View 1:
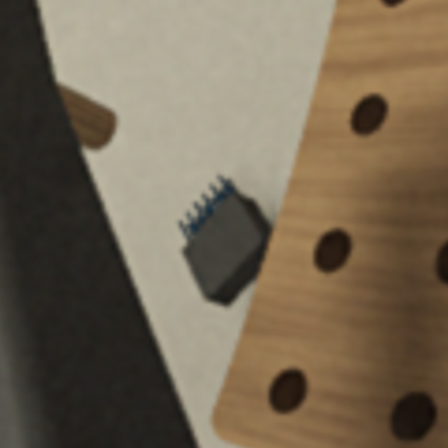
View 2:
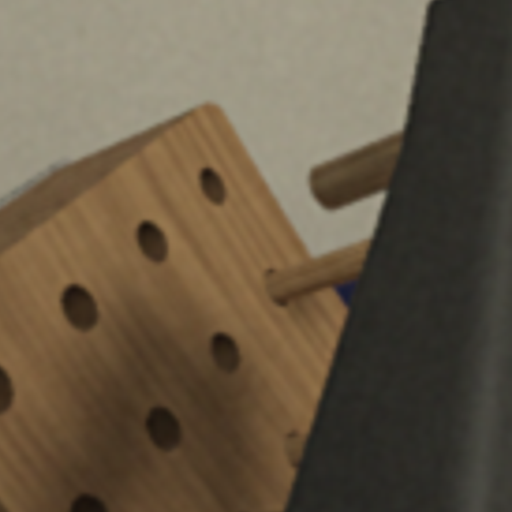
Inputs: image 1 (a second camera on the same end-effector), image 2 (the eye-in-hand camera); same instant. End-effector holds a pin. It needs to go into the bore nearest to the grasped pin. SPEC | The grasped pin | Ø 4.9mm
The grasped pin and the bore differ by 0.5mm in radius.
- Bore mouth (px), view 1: (332, 250)
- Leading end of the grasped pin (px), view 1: (102, 131)
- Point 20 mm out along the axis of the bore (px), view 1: (228, 205)
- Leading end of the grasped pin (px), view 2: (321, 189)
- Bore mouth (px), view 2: (79, 307)
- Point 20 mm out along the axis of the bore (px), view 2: (199, 268)
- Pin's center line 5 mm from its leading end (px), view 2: (361, 173)
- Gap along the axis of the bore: 38 mm
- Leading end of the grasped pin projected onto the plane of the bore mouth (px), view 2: (76, 279)
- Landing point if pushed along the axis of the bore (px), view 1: (319, 232)

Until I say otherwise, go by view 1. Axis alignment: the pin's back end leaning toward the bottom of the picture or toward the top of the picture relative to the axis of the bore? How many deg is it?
Unclear from this view: somewhere between 6 degrees up and 24 degrees down. A closer look or another angle would help.

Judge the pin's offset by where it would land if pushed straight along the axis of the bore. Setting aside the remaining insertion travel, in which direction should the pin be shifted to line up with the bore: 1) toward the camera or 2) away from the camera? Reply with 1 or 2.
1

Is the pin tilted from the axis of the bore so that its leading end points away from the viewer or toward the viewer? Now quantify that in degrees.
Unclear from this view: probably between 18 degrees toward and 11 degrees away. A closer look or another angle would help.

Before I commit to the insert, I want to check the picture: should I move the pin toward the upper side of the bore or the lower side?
Move it toward the lower side in the picture.

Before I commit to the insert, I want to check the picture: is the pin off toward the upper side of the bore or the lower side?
It's off toward the upper side in the picture.
